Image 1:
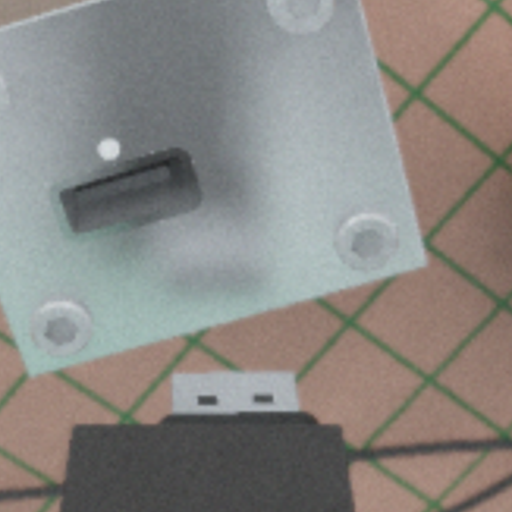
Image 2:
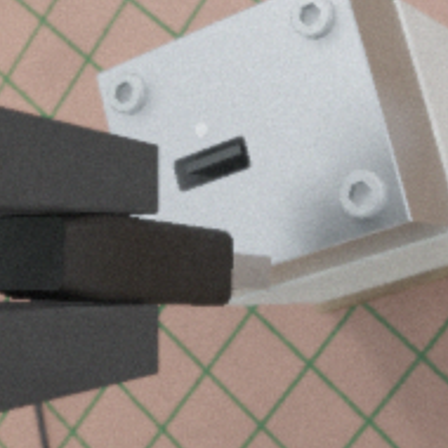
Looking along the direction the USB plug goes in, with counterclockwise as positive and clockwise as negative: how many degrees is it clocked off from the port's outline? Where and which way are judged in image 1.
-16°

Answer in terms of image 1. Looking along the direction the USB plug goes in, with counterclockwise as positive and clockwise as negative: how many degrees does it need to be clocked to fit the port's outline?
16°

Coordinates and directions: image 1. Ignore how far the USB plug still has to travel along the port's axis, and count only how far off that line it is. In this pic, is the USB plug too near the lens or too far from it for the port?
Too far

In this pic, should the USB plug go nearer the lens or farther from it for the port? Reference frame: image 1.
Nearer

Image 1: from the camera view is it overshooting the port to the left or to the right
to the right

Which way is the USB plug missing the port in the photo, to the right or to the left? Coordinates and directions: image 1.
It's missing it to the right.

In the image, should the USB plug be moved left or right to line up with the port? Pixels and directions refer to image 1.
Left
